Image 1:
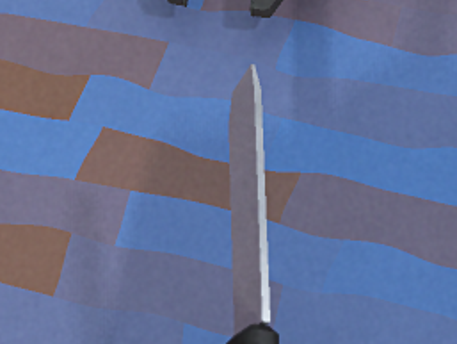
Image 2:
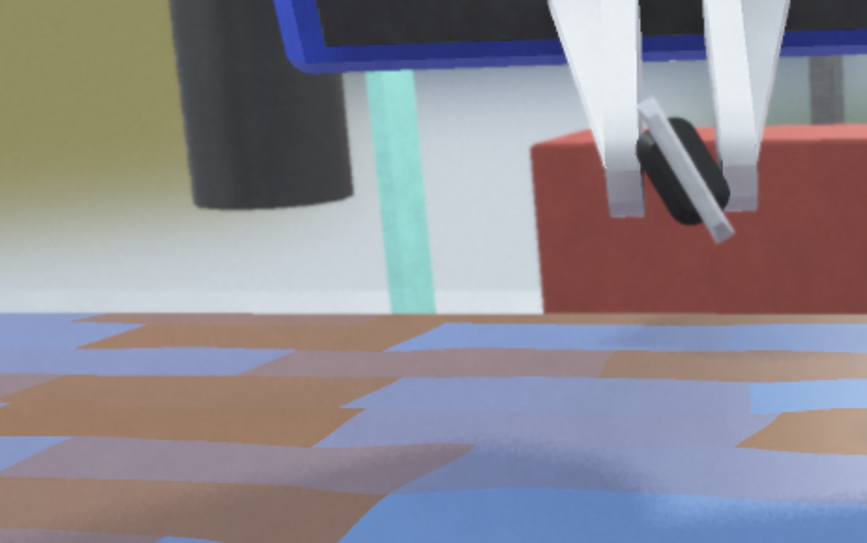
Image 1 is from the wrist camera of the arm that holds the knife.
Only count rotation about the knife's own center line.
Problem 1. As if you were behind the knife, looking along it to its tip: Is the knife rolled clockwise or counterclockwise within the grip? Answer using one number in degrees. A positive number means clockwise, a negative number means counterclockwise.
27.6
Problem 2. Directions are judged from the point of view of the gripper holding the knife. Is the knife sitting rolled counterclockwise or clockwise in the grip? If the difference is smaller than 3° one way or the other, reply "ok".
Clockwise
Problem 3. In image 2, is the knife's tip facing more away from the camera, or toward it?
Toward
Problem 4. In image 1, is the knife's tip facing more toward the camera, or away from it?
Away
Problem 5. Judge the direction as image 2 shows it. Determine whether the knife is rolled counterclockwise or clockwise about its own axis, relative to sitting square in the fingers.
Counterclockwise
